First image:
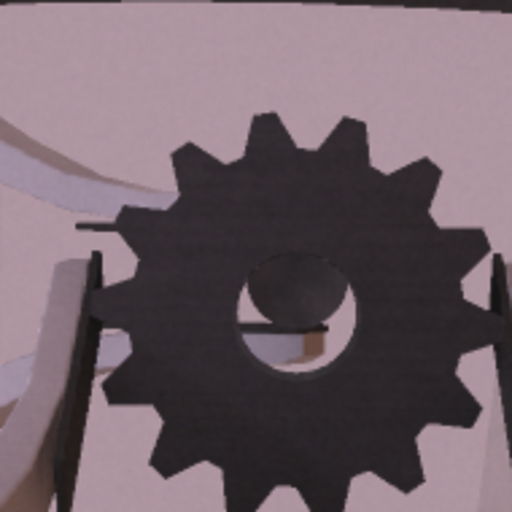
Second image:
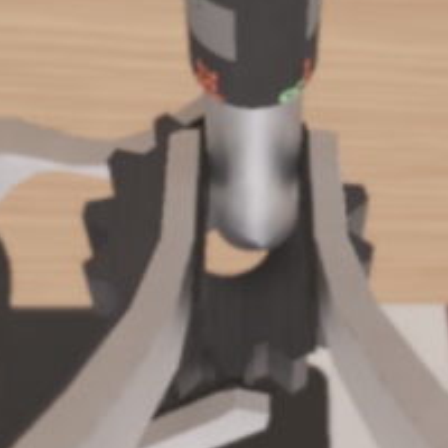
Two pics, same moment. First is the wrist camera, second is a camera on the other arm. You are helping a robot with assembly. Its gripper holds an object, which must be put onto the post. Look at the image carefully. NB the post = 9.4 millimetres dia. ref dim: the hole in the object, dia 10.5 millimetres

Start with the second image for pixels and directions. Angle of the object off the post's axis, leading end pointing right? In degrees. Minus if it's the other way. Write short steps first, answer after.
Leading end at (227, 230)
10 mm back along its center line: (228, 262)
If it were straight, that would be at (228, 262)
The difference has a component of 0.0 px left
At about 8.32 px/mm, that's 0.0 / 8.32 = 0.0 mm
Its rear end leans asin(0.0 / 10) = 0° that way
Final answer: 0

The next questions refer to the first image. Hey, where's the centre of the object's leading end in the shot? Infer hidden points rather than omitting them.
(296, 312)

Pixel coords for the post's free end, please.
(297, 277)

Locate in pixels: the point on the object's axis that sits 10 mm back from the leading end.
(296, 315)

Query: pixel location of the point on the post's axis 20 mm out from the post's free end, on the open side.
(297, 278)

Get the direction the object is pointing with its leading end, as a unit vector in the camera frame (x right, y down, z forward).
[-0.01, 0.09, 1.00]

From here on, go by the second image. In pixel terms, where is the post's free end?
(254, 212)

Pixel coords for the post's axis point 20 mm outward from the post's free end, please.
(254, 276)

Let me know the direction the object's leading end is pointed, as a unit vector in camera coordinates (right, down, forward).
[0.01, -0.54, -0.84]

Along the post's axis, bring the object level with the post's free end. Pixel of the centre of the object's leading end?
(226, 212)

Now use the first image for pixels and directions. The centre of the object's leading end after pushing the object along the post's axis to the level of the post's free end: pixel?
(296, 311)
